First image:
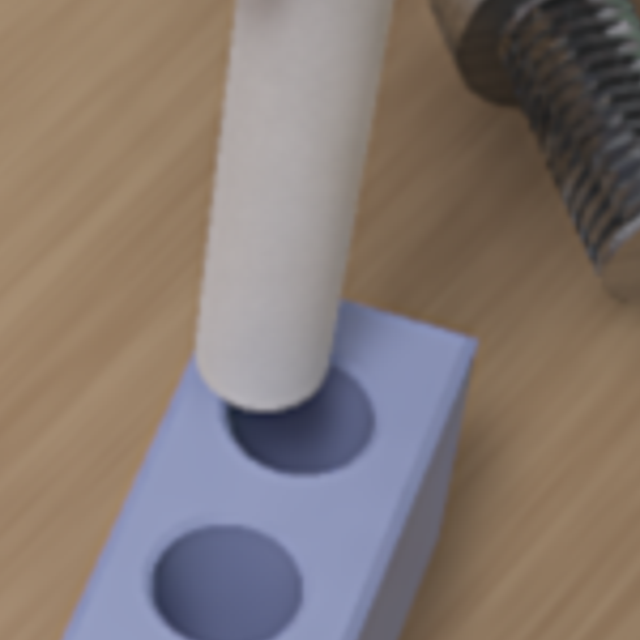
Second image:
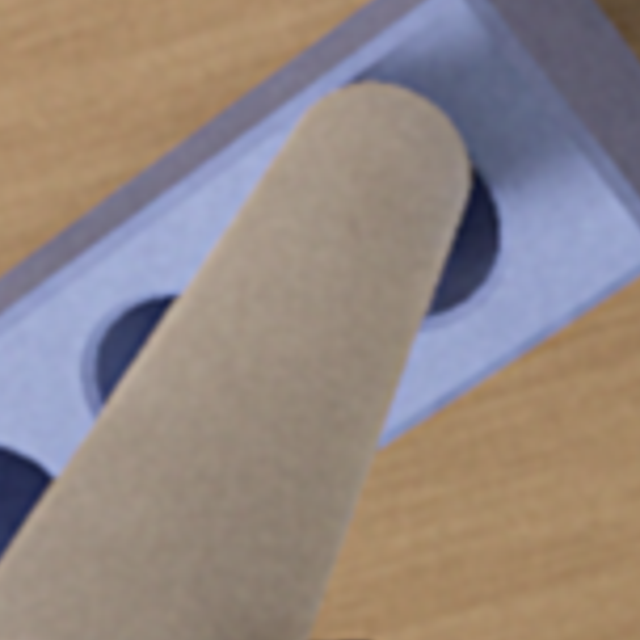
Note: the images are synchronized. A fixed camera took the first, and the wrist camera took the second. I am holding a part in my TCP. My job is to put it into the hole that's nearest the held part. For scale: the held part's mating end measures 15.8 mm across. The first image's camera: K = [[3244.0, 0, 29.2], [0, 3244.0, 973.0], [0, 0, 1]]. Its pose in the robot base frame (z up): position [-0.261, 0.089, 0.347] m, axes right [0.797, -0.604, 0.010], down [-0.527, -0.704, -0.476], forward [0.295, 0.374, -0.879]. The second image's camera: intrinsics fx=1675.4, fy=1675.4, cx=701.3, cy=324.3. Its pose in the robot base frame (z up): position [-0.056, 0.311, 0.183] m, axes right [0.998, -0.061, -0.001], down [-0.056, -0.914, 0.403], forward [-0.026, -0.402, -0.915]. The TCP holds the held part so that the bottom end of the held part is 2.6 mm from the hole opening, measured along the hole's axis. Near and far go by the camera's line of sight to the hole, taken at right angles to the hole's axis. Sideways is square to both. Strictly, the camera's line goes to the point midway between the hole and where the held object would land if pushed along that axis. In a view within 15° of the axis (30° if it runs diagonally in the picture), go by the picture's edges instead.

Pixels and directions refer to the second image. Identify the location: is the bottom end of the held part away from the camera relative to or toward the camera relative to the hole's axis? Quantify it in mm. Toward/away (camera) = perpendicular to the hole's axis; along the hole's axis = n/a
toward, 5.8 mm
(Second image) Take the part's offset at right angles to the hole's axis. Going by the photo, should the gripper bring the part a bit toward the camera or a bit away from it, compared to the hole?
A bit away from the camera, 5.8 mm.
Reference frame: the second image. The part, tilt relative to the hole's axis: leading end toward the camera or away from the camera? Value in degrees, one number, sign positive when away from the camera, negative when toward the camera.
-2
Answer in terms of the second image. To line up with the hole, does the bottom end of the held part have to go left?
no
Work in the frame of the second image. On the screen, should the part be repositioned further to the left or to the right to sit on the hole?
It should be repositioned further to the right.
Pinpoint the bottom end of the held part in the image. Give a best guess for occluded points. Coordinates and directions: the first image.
x=260, y=360
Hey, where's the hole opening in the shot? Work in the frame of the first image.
x=301, y=411
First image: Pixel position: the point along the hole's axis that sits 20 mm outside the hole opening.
x=316, y=299
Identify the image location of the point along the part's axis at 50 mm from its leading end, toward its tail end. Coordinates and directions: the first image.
x=304, y=67
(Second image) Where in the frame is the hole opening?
x=403, y=233
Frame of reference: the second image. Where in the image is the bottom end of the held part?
x=380, y=166
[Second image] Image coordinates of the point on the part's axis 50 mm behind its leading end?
x=232, y=459
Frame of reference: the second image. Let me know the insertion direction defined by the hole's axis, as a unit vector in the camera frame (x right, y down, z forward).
[0.00, -0.40, 0.92]
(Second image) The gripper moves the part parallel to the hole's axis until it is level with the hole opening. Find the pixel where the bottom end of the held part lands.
x=385, y=156
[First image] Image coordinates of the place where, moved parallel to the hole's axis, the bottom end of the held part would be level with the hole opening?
x=259, y=374
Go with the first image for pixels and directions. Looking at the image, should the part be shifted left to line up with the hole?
No
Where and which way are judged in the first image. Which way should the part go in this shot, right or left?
It should go right.
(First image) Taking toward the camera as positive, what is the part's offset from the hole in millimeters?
-4.8 mm
